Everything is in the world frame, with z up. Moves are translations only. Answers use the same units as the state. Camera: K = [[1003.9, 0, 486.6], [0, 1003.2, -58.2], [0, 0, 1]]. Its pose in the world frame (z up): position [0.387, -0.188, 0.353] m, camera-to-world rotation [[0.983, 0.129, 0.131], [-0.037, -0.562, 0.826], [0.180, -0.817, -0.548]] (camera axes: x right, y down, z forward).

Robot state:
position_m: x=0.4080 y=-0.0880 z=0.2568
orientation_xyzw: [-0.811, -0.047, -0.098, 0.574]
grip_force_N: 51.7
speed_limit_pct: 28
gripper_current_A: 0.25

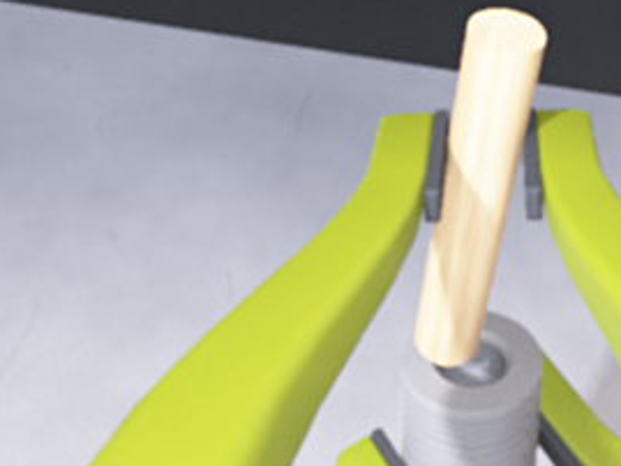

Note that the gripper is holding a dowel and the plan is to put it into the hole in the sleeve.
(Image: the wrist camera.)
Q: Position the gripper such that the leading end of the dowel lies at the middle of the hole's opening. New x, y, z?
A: x=0.4116 y=-0.0909 z=0.2570
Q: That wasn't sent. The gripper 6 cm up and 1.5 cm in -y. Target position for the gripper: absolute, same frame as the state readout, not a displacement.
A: x=0.4080 y=-0.1030 z=0.3168
